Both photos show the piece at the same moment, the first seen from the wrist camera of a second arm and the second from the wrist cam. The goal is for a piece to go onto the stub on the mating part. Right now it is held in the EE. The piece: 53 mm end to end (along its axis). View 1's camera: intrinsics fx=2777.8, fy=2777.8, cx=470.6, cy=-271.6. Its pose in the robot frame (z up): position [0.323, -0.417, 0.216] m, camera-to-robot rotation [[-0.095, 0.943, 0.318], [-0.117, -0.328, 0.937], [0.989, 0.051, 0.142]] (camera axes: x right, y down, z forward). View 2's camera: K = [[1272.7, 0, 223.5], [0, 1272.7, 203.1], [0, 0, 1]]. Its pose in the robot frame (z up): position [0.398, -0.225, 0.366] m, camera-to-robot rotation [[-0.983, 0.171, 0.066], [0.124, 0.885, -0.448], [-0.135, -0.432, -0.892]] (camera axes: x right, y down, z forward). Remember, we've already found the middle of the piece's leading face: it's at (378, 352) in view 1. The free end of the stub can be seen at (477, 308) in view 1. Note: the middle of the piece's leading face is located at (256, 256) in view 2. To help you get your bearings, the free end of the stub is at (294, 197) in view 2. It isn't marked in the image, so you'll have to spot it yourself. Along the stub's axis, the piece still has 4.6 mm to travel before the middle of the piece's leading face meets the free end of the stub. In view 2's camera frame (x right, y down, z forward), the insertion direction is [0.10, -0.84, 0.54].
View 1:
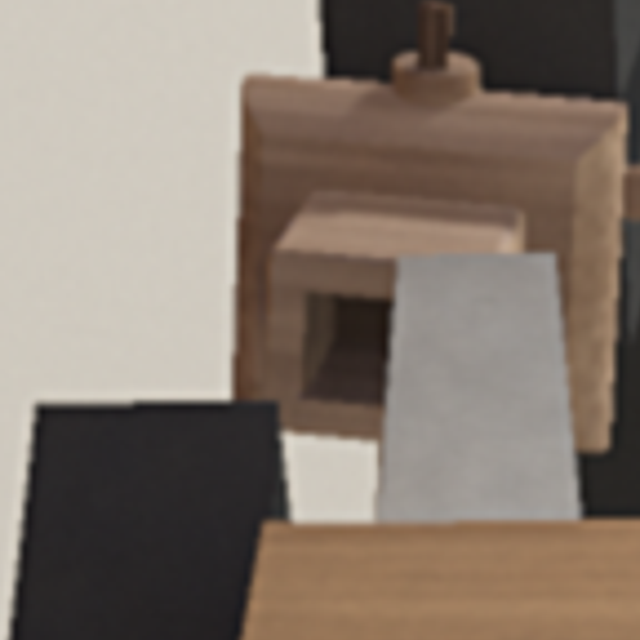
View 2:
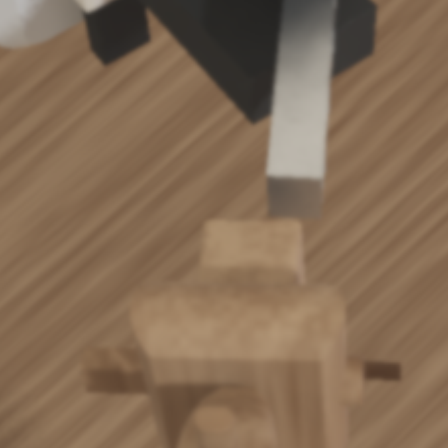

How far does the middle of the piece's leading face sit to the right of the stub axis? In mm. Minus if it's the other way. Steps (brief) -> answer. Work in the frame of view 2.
Leading end at (256, 256), stub at (294, 197)
Gap along the axis ≈ 4.6 mm
Pushed straight on, it lands at (259, 222)
Its miss has a component of 32.5 px to the left
Scale that way ≈ 8.87 px/mm
Offset = 32.5 / 8.87 = 3.7 mm
So: -3.7
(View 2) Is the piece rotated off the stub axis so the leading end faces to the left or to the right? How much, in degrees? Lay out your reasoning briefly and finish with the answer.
Leading end at (256, 256)
20 mm back along its center line: (242, 407)
If it were straight, that would be at (240, 420)
The difference has a component of 1.2 px to the right
At about 9.68 px/mm, that's 1.2 / 9.68 = 0.1 mm
Its tail end leans asin(0.1 / 20) = 0° that way
So: 0°
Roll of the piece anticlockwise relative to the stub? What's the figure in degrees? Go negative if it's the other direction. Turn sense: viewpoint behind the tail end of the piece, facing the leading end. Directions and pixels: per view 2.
3
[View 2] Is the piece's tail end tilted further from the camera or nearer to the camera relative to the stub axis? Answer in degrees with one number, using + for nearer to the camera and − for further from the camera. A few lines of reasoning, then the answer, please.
Leading end at (256, 256)
20 mm back along its center line: (242, 407)
If it were straight, that would be at (240, 420)
The difference has a component of 11.8 px nearer to the camera
At about 3.92 px/mm, that's 11.8 / 3.92 = 3.0 mm
Its tail end leans asin(3.0 / 20) = 9° that way, so its leading end points further from the camera
So: 9
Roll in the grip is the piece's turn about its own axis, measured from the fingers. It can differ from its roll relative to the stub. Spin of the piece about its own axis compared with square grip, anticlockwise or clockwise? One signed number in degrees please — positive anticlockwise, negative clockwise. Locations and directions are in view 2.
5
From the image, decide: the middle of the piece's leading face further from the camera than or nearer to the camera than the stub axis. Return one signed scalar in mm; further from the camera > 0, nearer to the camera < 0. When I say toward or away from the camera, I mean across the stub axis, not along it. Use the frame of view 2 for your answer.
5.7
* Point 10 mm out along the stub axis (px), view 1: (476, 251)
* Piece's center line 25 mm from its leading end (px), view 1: (449, 214)
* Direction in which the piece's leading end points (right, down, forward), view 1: [-0.15, 0.13, -0.98]
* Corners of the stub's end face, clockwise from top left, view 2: (266, 175), (322, 178), (321, 219), (268, 216)
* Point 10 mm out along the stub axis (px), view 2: (288, 275)
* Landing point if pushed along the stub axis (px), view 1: (375, 381)
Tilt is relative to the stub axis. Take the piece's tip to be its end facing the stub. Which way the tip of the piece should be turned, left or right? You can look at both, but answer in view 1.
It should be turned to the right.
